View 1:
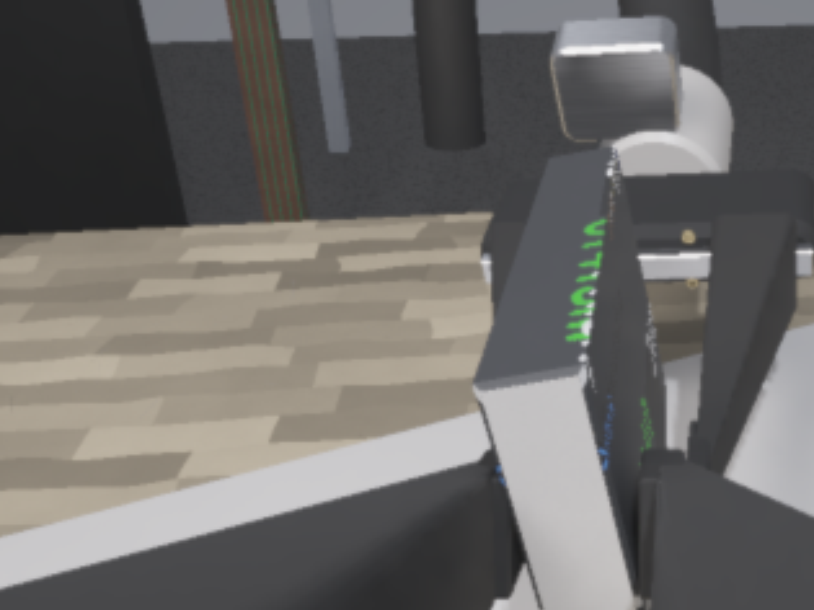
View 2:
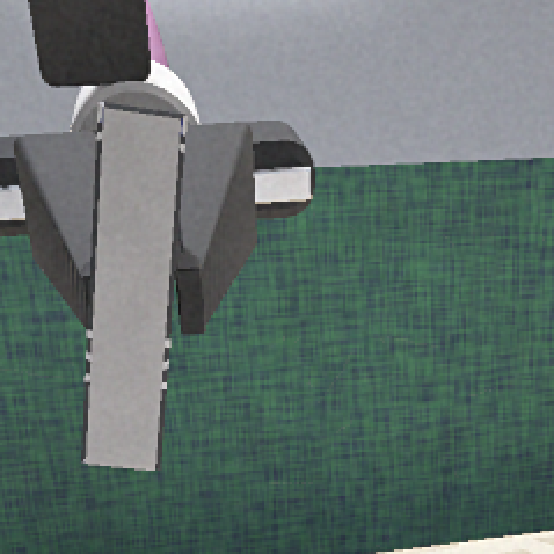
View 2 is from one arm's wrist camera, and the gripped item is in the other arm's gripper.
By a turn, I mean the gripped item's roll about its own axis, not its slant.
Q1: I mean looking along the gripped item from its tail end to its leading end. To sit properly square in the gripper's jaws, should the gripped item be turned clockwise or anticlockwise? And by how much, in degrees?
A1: 11° clockwise
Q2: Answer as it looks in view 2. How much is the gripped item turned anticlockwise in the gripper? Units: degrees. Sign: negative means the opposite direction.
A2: -11
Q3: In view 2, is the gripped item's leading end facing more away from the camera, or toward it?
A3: toward
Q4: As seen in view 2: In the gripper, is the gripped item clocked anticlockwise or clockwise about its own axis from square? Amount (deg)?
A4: 11° clockwise
